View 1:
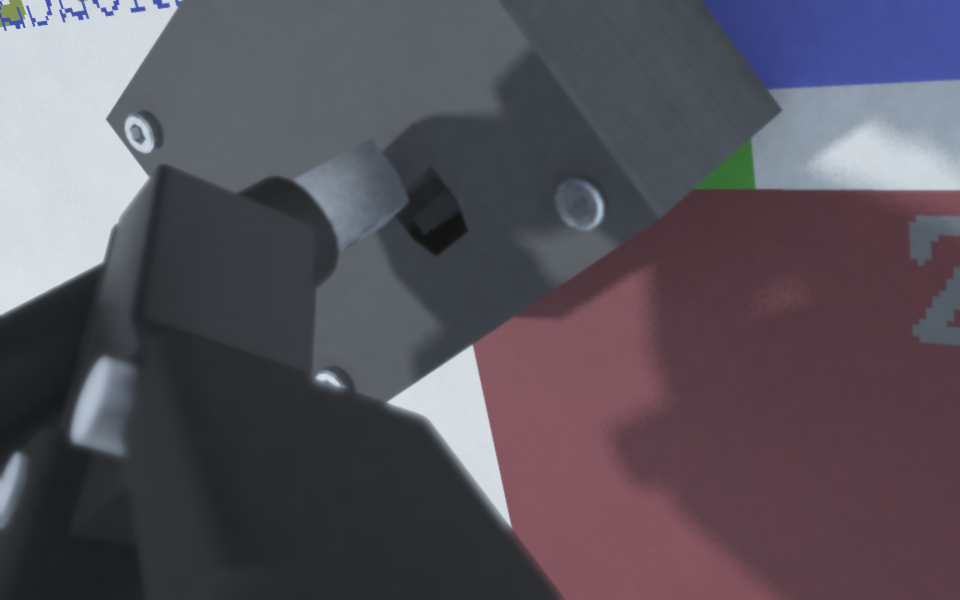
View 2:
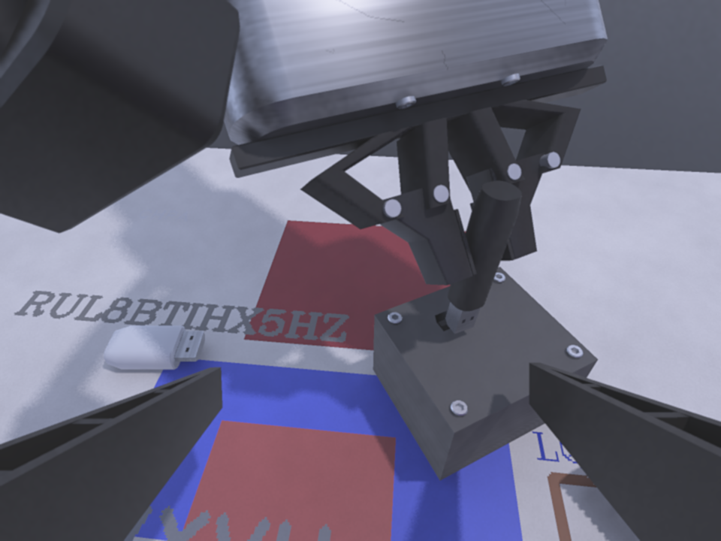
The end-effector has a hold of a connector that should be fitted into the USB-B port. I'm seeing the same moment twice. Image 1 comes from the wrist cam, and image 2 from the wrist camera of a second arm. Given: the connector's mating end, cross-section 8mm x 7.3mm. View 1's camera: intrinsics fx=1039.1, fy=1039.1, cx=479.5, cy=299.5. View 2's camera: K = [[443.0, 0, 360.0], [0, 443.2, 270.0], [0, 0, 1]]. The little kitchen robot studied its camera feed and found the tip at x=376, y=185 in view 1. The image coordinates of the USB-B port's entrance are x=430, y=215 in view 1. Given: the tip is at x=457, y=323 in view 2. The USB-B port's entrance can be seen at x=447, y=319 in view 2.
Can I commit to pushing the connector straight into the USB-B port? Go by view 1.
No. Swing the connector's tail end 5.1° toward the viewer, pivoting on its tip. Move the connector 6 mm toward the bottom of the picture and 1 mm toward the viewer. Then push it straight in.
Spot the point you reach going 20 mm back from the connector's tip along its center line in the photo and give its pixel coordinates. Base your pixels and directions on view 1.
x=232, y=268
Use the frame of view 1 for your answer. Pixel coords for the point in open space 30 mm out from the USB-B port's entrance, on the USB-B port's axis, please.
x=231, y=340
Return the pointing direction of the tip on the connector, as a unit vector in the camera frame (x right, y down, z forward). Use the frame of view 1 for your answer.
[0.59, -0.45, 0.67]
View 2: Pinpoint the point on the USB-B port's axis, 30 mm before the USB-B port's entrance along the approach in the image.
x=459, y=258
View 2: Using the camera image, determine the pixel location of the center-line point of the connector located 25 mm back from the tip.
x=475, y=269
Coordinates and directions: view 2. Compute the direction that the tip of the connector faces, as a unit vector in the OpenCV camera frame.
[-0.08, 0.75, 0.66]
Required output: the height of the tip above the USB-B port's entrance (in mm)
4
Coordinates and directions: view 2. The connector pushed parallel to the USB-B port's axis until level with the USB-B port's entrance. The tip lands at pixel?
x=456, y=331
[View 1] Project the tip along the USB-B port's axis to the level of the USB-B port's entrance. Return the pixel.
x=399, y=172
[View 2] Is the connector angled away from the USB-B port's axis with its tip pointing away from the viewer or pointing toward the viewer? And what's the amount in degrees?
3.6° toward
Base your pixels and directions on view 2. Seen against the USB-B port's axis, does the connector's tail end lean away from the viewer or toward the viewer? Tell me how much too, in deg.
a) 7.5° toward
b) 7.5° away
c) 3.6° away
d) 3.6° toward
c
